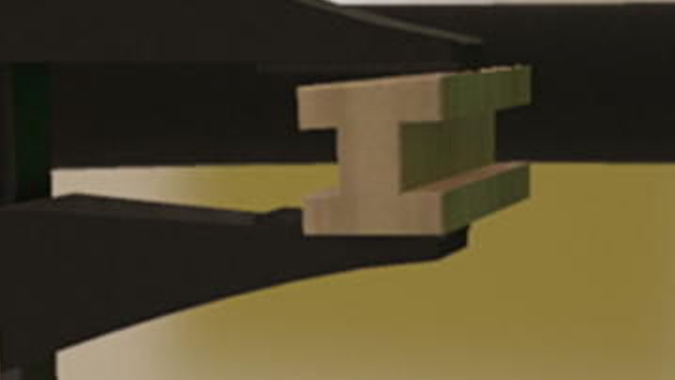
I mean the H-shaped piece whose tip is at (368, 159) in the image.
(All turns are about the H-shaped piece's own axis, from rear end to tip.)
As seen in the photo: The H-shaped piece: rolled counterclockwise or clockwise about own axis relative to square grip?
counterclockwise
